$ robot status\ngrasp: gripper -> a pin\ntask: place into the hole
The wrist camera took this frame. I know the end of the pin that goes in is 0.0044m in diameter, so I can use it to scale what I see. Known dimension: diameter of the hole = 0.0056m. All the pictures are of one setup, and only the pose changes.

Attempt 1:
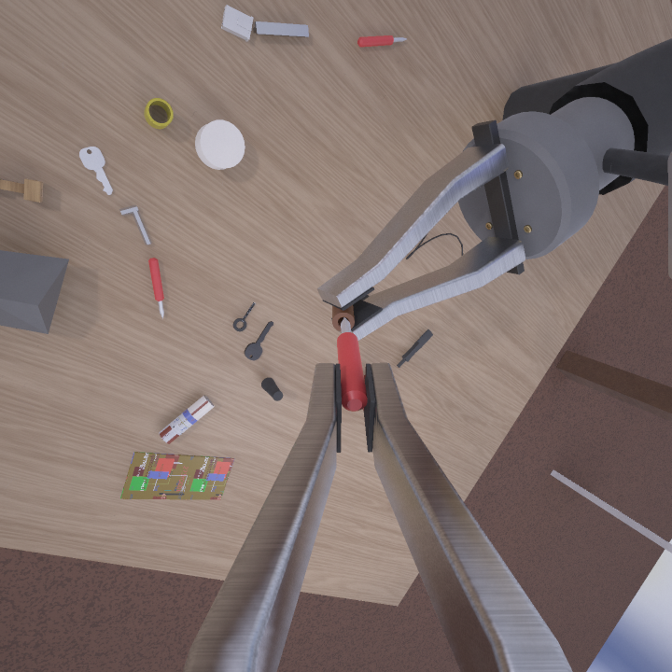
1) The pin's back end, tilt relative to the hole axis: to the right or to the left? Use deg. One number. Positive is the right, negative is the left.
2
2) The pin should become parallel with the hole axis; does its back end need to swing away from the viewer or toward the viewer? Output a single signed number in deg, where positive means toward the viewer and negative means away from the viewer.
-2
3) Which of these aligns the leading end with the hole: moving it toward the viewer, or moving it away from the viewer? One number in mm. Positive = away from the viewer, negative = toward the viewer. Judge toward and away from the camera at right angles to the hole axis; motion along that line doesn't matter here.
10.0
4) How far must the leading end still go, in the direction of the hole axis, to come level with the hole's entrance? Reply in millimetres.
13.9 mm

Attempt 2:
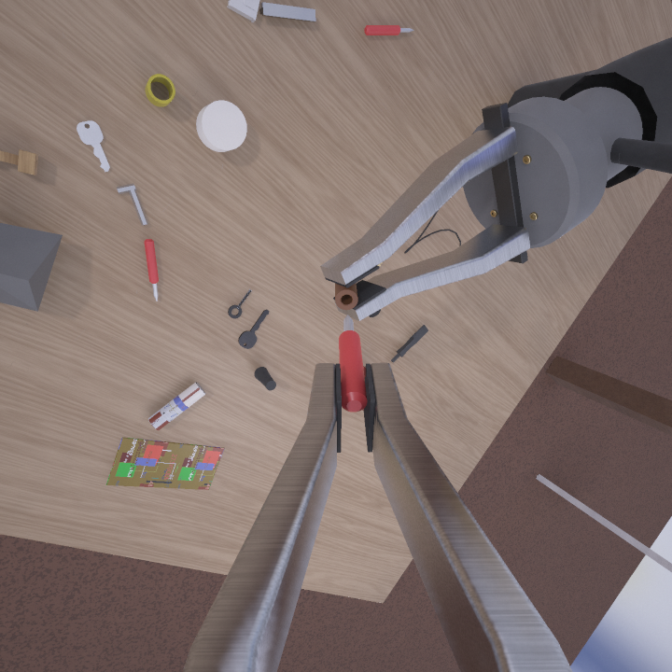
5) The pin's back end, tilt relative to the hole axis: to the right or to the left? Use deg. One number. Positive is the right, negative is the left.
0
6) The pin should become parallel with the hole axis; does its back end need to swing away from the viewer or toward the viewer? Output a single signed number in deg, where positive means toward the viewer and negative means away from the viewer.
0
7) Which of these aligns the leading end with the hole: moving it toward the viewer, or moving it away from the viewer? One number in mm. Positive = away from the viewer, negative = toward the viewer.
0.0
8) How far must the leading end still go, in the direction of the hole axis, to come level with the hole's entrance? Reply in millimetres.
15.6 mm

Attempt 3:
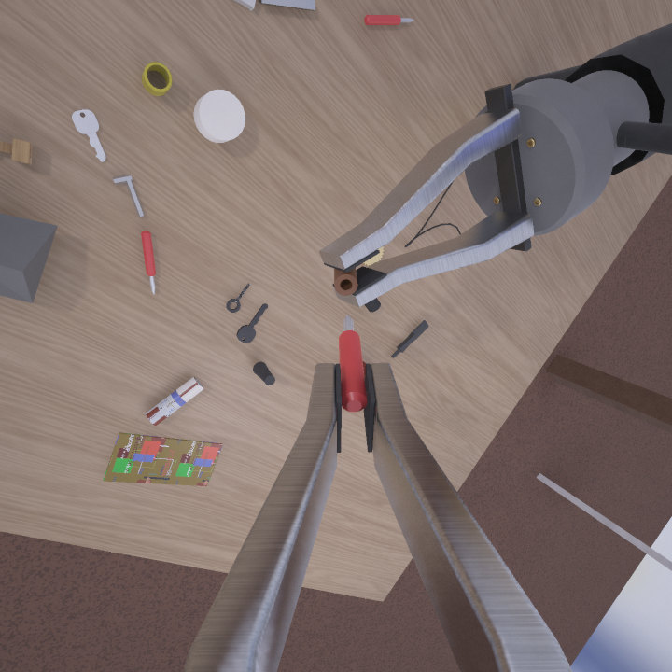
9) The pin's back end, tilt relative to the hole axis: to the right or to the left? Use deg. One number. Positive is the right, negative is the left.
0
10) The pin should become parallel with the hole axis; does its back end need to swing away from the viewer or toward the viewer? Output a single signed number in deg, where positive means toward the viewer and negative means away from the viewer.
0
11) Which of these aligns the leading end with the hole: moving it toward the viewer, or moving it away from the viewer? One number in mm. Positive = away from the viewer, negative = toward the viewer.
-8.8
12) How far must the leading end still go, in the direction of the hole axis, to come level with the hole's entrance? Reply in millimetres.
14.0 mm

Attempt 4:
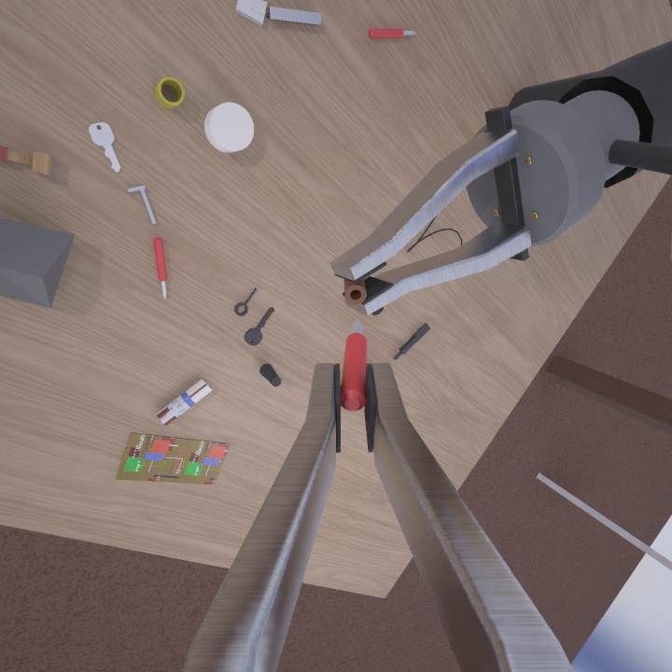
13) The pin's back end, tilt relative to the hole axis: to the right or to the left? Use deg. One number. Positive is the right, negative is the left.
-5
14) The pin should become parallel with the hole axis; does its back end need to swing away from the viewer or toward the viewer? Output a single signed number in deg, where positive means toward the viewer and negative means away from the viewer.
-3
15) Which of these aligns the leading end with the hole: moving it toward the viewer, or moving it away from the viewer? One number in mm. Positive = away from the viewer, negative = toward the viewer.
-0.3
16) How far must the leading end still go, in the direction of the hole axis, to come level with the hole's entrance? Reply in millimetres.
25.5 mm

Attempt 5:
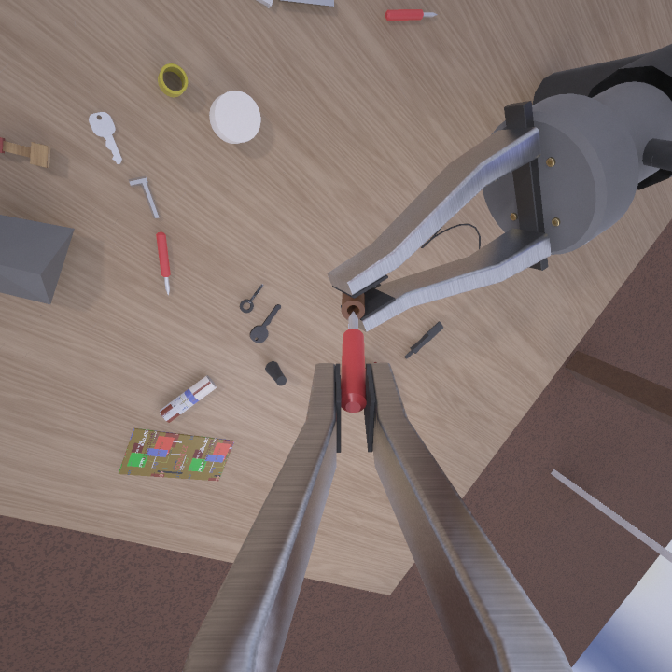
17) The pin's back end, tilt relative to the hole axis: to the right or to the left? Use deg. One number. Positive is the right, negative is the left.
0
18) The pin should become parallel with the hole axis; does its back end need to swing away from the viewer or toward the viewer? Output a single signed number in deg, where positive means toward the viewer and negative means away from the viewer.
0
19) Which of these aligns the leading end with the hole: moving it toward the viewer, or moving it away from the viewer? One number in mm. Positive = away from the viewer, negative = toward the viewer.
2.6
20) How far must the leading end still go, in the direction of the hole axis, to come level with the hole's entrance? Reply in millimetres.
5.6 mm

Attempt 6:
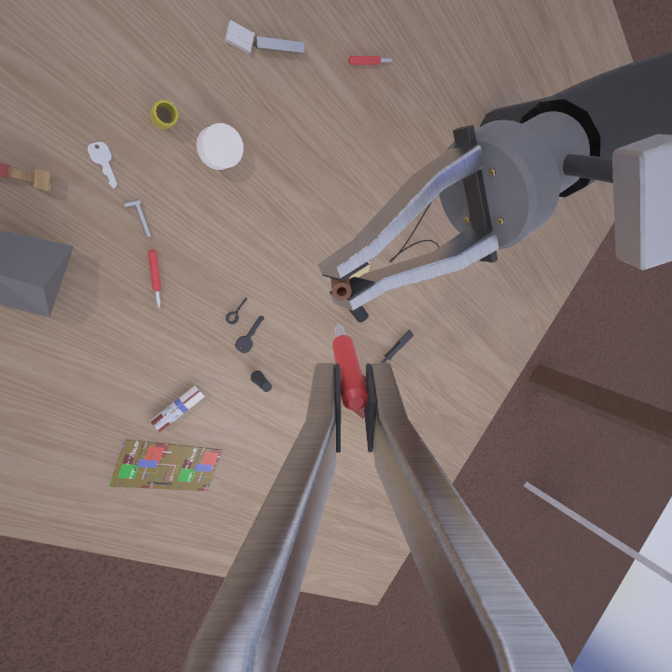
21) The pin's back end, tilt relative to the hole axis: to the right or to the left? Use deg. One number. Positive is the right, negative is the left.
3
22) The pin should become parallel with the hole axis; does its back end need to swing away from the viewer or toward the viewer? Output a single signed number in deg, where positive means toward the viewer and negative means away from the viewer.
-2
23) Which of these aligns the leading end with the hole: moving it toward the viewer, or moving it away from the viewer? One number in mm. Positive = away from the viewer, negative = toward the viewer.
5.5
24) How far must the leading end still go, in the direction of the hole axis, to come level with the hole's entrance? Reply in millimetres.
49.1 mm

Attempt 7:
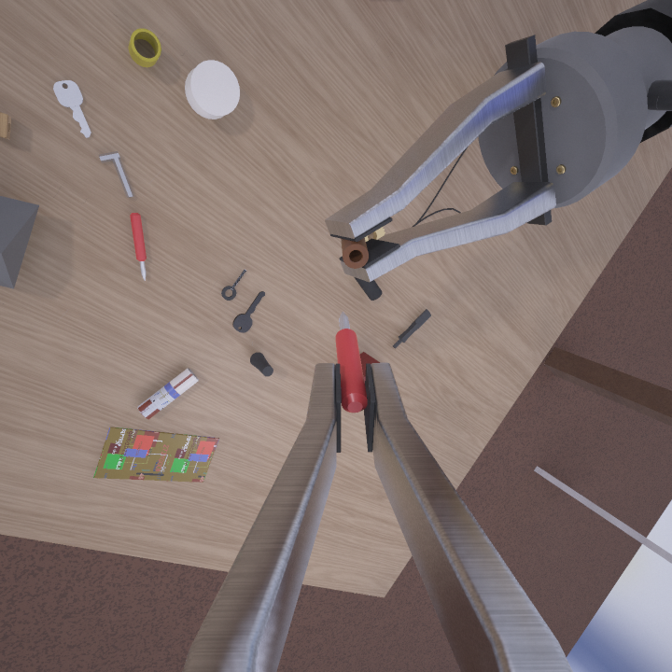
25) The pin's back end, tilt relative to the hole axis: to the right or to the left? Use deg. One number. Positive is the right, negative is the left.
1
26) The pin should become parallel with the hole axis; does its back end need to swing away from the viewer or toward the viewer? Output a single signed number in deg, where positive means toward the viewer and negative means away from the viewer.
1
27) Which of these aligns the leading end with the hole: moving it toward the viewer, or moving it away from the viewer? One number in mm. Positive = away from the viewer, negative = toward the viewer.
-25.7
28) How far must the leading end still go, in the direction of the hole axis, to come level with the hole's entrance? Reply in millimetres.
1.7 mm

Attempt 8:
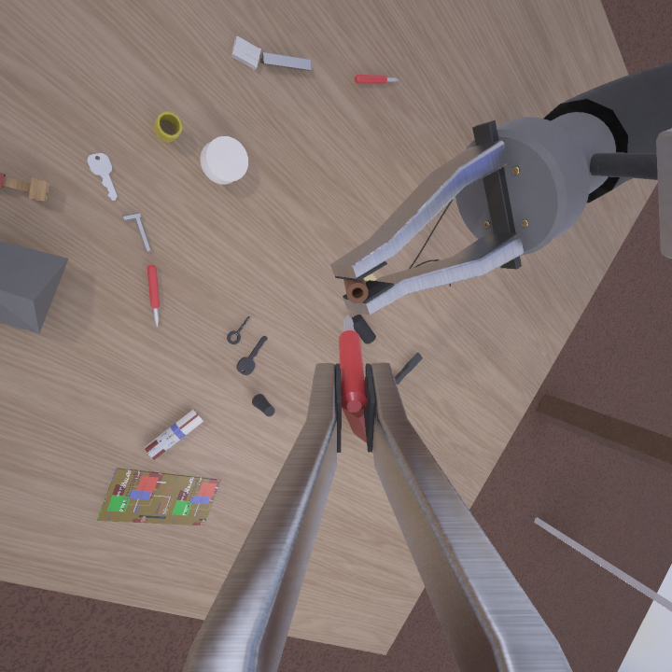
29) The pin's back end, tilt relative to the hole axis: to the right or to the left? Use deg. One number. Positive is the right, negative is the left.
-4
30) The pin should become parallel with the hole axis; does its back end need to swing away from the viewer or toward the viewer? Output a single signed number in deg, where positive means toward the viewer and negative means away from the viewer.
6
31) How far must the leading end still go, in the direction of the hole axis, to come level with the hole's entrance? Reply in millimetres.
25.8 mm
